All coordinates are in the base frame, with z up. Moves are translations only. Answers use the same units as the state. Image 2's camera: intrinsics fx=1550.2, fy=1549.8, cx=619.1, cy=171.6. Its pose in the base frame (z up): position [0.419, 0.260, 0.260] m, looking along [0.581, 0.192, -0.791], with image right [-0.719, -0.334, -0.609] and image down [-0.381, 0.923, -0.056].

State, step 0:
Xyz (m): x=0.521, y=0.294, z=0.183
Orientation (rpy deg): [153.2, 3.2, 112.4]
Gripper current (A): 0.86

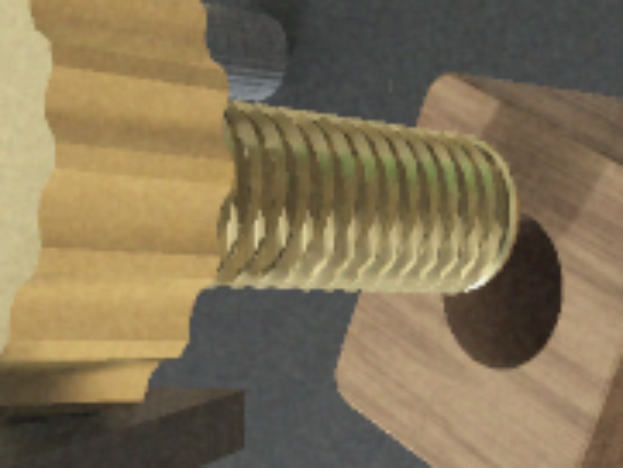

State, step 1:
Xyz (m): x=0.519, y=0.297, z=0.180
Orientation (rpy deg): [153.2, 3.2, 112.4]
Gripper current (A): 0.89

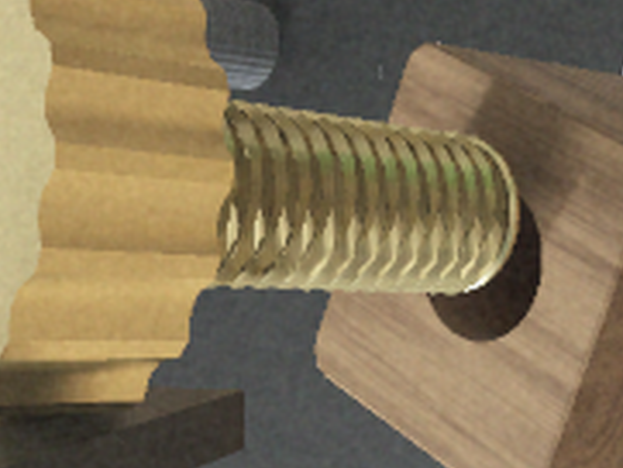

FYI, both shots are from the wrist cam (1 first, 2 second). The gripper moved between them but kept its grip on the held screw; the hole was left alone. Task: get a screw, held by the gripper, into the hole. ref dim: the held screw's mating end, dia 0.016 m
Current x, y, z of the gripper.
x=0.519, y=0.297, z=0.180
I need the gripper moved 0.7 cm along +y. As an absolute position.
x=0.519, y=0.304, z=0.180
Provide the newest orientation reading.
[153.2, 3.2, 112.4]
